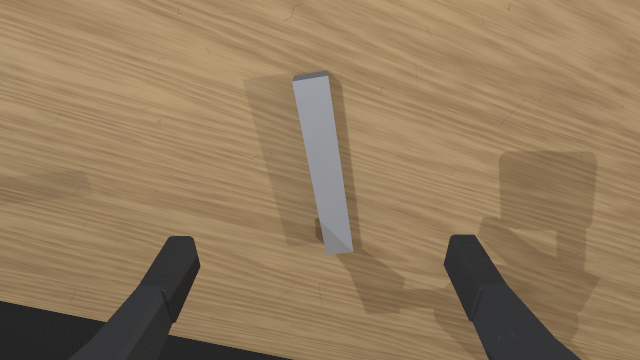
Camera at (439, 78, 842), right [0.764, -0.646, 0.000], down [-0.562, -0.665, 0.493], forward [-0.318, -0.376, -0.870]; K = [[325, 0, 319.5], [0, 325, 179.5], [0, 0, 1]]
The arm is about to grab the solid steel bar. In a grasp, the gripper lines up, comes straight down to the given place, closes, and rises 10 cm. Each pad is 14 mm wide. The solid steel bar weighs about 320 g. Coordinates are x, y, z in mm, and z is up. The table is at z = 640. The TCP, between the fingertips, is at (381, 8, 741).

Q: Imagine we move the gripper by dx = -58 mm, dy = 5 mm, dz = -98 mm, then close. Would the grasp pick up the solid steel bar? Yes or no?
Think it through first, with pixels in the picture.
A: Open fingertips: (184, 194) and (325, 194)
Their height above the table: 3 mm
Way in: a finger hits the solid steel bar at (327, 212).
Answer: No

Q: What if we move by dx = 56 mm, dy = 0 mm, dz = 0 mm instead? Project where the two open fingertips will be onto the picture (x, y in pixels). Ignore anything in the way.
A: (299, 174) and (587, 172)

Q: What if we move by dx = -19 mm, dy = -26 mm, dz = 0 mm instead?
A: (216, 304) and (438, 303)

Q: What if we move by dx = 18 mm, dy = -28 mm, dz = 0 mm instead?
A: (275, 269) and (515, 268)

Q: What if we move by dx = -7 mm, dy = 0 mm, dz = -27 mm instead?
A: (207, 220) and (415, 219)

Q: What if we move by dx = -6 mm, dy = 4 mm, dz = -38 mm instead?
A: (208, 202) and (407, 201)

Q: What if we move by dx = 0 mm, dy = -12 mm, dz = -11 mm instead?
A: (226, 250) and (451, 249)

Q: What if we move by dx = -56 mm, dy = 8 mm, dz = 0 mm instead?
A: (104, 302) and (327, 301)
